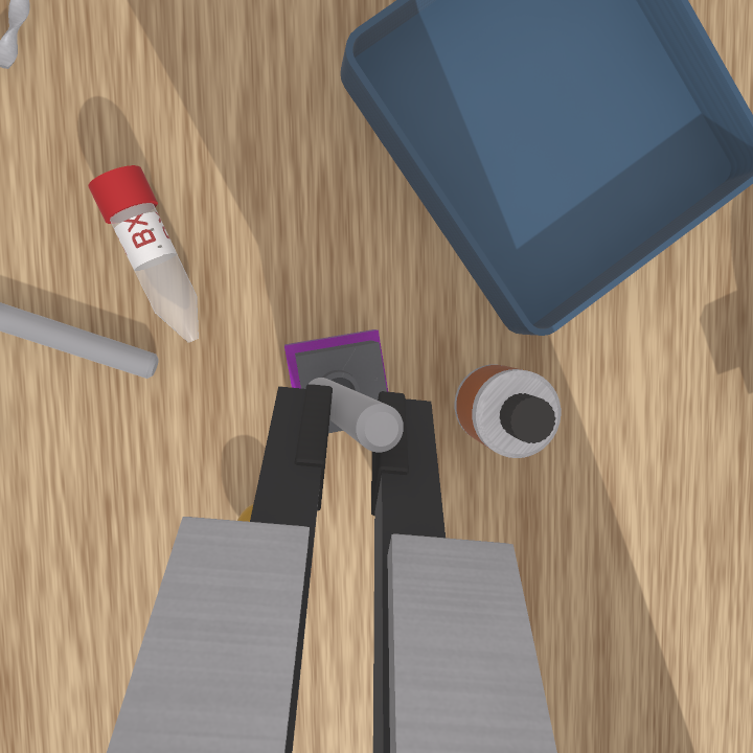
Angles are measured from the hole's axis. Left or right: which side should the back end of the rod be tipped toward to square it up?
Left
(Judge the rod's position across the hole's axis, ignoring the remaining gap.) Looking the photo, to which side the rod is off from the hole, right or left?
Left
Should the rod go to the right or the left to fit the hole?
It should go to the right.
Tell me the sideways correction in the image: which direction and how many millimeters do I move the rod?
Right, 7 mm
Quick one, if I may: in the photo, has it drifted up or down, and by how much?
Up, 1 mm
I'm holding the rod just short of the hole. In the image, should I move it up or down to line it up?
down
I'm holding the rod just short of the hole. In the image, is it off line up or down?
up
